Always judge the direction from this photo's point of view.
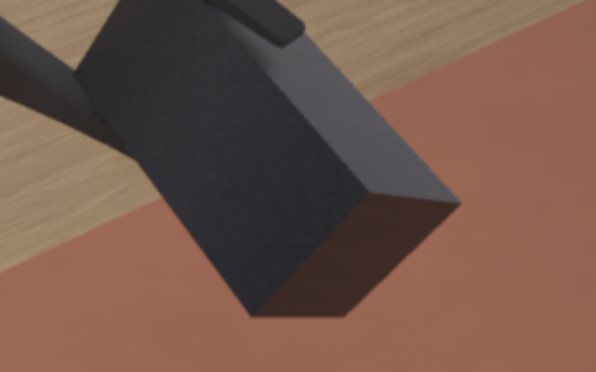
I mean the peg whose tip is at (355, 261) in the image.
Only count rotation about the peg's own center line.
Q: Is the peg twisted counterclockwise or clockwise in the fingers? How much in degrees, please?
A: 16.1° clockwise

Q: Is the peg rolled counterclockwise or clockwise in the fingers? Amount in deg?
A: 16.1° clockwise
